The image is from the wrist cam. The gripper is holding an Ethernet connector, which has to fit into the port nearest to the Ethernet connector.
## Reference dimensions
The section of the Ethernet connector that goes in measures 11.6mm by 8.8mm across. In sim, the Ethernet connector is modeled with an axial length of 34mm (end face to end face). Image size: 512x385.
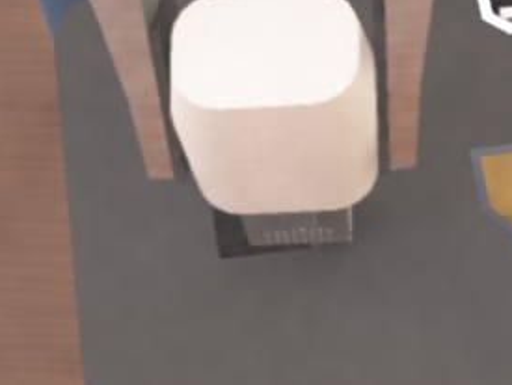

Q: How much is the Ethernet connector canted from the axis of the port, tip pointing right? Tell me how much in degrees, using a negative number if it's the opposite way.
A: 5
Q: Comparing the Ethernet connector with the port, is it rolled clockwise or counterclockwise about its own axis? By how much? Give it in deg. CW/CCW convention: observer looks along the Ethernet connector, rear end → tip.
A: clockwise, 8°
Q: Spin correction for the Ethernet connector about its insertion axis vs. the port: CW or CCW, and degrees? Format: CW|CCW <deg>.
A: CCW 8
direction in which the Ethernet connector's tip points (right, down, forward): [0.07, 0.26, 0.96]
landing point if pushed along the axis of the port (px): (300, 220)
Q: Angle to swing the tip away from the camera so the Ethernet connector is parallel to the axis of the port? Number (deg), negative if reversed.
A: -2
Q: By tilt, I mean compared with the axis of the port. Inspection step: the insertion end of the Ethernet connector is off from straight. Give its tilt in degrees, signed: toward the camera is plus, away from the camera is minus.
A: -2°
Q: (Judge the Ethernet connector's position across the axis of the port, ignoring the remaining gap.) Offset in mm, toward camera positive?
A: -0.6 mm
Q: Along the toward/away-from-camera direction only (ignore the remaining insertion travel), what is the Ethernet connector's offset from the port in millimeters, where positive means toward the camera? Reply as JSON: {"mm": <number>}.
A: {"mm": -0.6}
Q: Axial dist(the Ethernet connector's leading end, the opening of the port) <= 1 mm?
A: yes
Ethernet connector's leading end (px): (300, 217)
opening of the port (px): (265, 226)
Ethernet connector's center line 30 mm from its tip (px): (270, 76)
